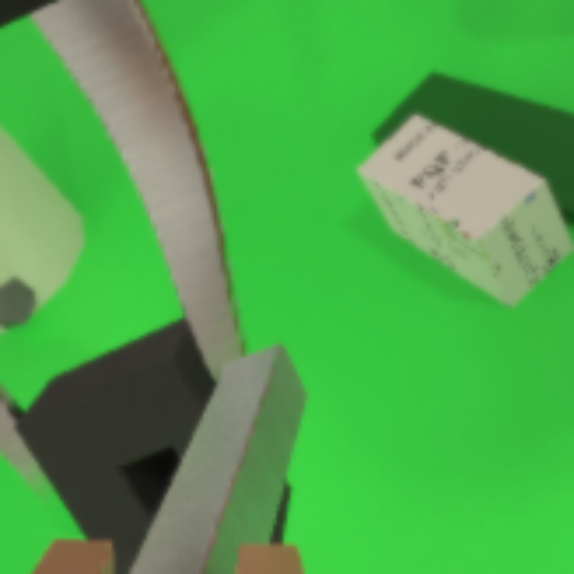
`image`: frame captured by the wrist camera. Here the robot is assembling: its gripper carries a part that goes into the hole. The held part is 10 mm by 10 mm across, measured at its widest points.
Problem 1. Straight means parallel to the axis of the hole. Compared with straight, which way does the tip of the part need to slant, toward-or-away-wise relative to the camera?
Away from the camera
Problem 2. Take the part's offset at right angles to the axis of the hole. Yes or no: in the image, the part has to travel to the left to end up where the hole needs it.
Yes
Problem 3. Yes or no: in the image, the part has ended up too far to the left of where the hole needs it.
No
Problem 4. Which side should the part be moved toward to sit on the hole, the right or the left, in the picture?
left
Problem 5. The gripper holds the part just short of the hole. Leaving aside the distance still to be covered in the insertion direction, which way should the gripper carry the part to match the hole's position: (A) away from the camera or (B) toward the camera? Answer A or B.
A
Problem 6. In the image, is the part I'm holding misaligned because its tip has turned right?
Yes
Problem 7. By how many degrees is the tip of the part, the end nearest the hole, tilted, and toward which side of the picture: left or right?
2° to the right
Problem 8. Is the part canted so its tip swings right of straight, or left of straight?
Right
